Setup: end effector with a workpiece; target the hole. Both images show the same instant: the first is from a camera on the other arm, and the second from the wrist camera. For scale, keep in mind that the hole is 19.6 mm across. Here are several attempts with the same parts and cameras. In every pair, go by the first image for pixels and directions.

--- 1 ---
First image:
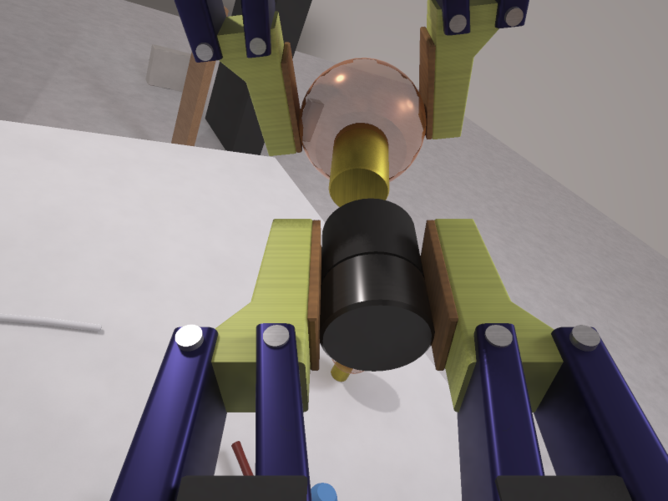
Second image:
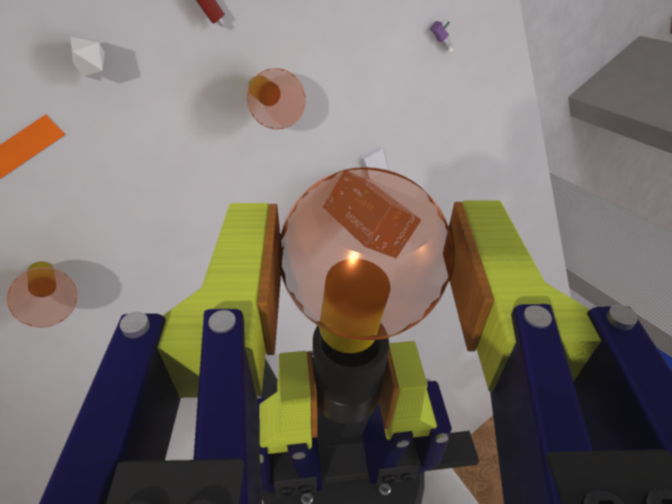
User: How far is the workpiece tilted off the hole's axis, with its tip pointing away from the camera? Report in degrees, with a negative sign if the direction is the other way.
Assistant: 4
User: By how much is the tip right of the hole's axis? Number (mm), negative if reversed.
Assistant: -1.8
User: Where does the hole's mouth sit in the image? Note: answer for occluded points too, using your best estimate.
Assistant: x=368, y=234
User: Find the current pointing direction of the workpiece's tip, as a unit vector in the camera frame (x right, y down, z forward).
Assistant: [-0.07, 0.73, -0.68]

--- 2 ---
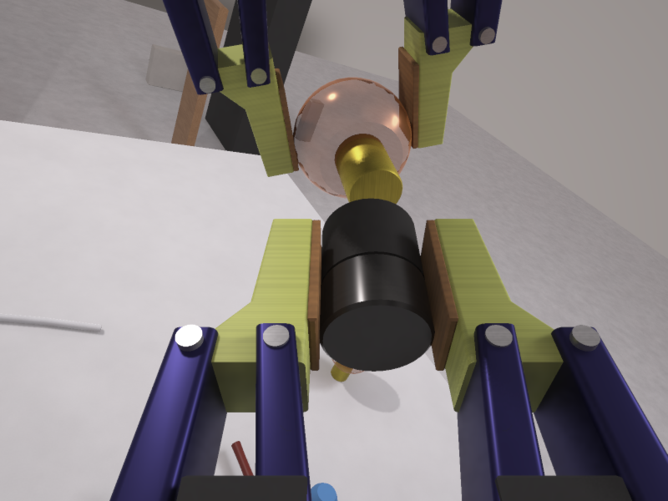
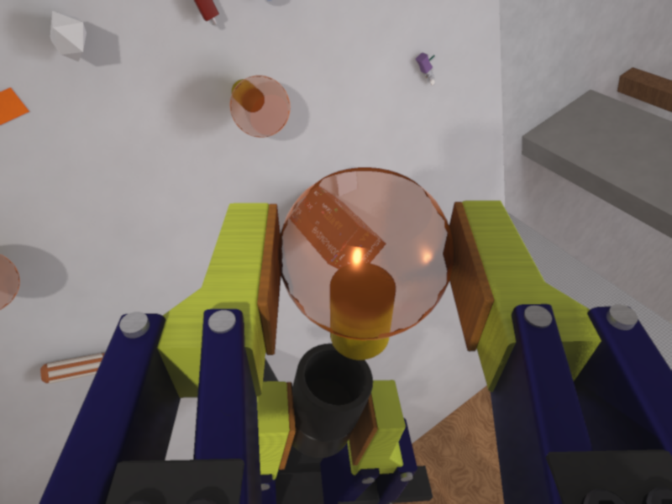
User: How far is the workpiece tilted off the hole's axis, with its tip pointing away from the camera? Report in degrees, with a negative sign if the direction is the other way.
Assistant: 0
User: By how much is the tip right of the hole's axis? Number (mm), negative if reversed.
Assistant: 3.2
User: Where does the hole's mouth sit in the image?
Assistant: x=368, y=234
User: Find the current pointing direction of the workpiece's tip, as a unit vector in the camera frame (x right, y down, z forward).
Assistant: [0.18, 0.65, -0.74]

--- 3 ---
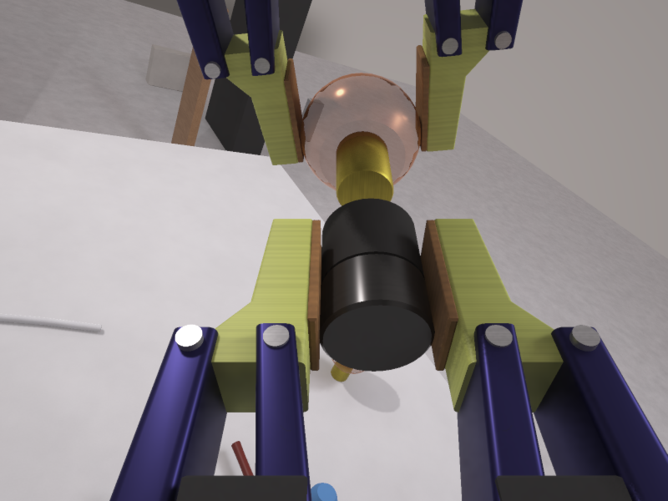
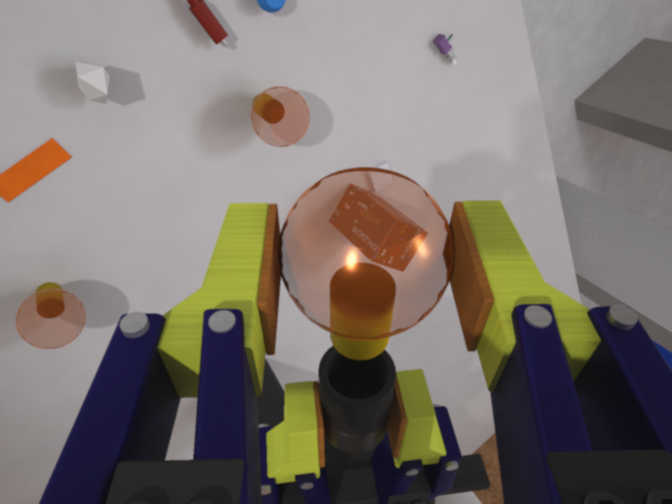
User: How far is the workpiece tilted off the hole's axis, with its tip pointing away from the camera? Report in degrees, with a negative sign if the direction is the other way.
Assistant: 0
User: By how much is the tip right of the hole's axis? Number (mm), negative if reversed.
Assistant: 0.0
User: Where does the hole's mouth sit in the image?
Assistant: x=368, y=234
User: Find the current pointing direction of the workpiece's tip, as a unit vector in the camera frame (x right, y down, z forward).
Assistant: [0.00, 0.68, -0.74]

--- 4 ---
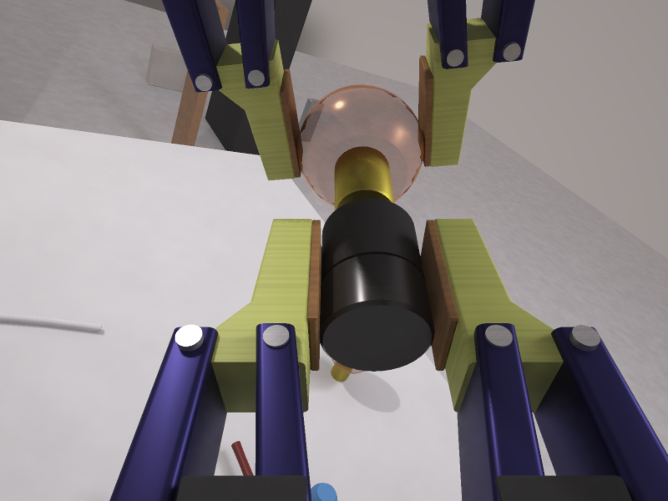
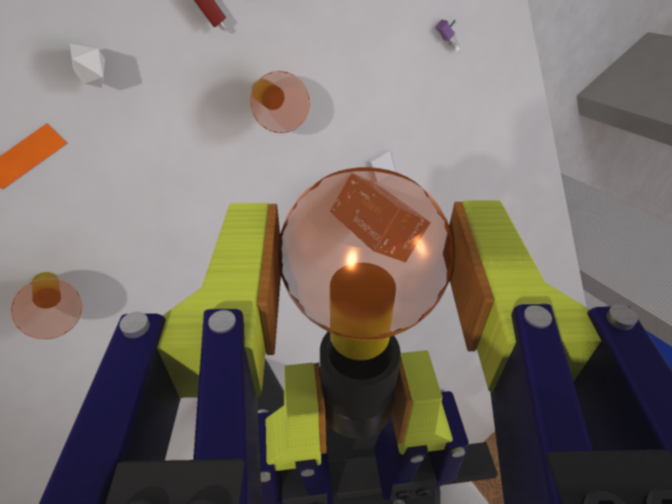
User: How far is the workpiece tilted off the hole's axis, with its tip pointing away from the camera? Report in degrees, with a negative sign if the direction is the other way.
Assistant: 0
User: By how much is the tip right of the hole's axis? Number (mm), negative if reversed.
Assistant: -0.5
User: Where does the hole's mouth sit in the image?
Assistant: x=368, y=234
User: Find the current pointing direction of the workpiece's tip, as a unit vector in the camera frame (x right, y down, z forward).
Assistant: [0.00, 0.68, -0.74]

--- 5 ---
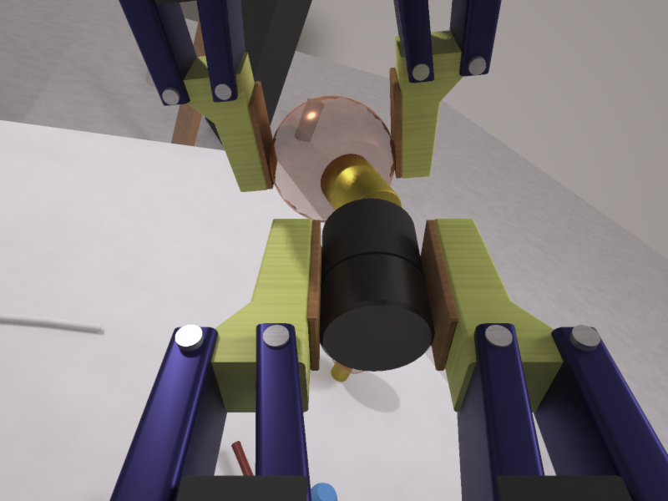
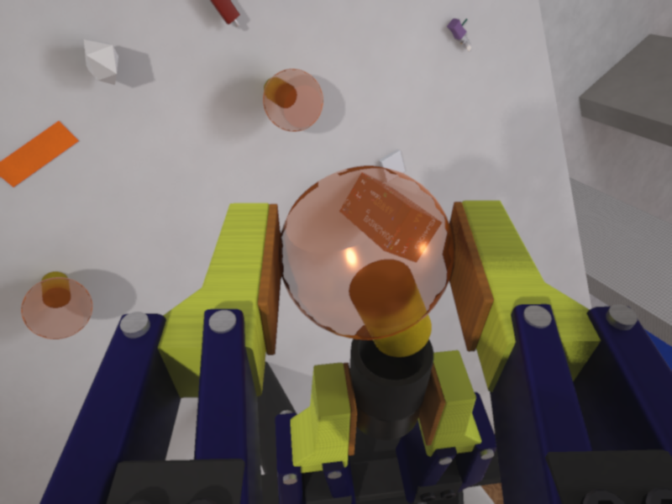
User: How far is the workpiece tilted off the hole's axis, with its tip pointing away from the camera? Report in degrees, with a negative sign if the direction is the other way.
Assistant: -1
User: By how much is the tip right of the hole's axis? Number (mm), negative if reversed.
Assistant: 2.4
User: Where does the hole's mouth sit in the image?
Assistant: x=368, y=234
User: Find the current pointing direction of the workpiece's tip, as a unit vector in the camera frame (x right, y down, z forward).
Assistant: [0.36, 0.59, -0.72]

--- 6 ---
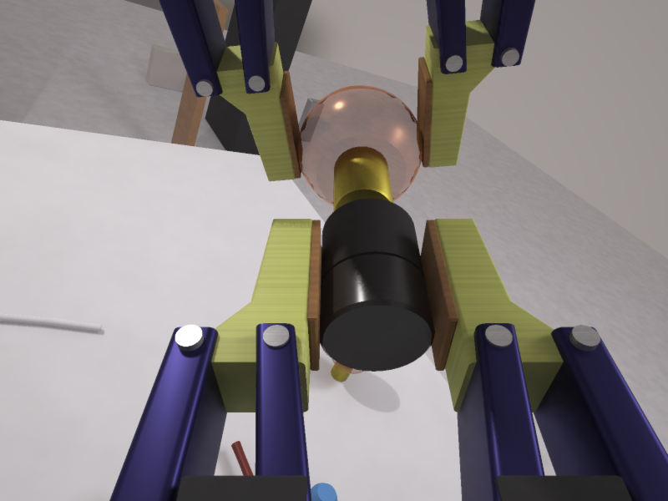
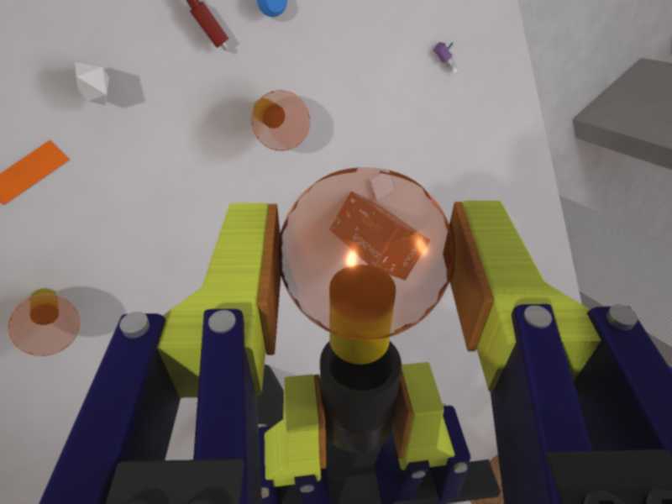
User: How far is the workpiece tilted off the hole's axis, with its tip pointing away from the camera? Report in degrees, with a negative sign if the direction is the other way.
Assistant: 0
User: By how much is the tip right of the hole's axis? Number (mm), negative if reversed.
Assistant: -0.8
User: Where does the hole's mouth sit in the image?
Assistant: x=368, y=234
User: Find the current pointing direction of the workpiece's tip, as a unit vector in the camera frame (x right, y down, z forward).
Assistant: [-0.01, 0.68, -0.74]
